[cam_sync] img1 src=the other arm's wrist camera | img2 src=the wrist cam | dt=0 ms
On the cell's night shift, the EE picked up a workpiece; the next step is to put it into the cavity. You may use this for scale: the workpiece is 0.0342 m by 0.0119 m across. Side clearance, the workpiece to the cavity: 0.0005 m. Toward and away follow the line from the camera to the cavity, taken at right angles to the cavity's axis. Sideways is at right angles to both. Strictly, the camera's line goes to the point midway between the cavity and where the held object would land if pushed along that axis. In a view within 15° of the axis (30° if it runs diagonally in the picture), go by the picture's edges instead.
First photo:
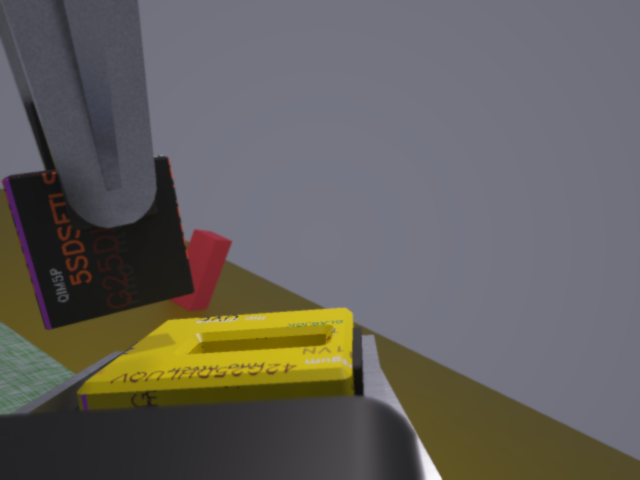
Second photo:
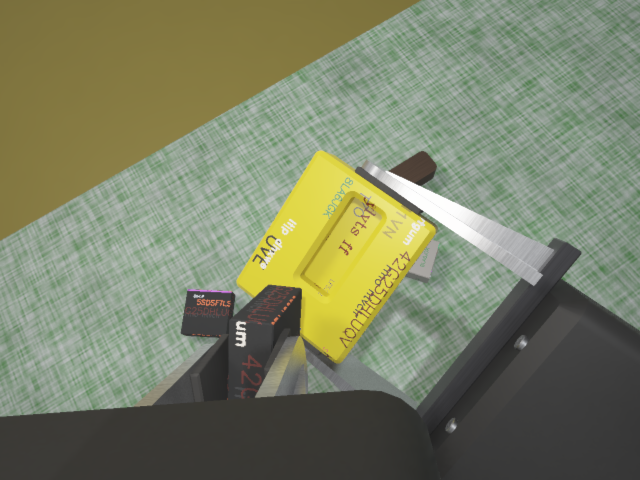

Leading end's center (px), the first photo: (123, 303)
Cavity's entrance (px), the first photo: (256, 338)
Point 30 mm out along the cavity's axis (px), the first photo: (243, 222)
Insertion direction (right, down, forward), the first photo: [0.09, 0.99, 0.12]
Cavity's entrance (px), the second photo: (338, 248)
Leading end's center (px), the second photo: (282, 335)
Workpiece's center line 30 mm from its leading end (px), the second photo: (254, 375)
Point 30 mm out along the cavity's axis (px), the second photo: (310, 258)
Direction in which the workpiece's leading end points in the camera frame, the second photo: [0.17, -0.17, 0.97]
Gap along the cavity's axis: 12.4 mm
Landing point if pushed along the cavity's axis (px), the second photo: (295, 325)
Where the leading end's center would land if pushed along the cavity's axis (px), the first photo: (130, 350)
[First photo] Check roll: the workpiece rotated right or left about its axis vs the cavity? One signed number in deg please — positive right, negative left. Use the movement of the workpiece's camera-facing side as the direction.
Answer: 29
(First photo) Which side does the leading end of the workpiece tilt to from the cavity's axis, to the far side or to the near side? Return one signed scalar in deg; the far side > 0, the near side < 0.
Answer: 8
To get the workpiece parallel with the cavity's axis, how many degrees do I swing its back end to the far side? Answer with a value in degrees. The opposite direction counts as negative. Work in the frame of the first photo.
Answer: 8
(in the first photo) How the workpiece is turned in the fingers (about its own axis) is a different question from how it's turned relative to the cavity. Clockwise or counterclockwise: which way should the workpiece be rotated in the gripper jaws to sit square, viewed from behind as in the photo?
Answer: Counterclockwise
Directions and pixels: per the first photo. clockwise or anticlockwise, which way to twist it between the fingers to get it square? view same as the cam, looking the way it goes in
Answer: anticlockwise
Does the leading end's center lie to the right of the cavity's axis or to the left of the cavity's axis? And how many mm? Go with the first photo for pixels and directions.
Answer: Left, 31.2 mm
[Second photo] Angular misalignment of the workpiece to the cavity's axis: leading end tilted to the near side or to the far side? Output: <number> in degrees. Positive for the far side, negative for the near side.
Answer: 4
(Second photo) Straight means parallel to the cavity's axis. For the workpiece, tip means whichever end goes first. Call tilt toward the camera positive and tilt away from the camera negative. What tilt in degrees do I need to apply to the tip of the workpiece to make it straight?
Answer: +4°
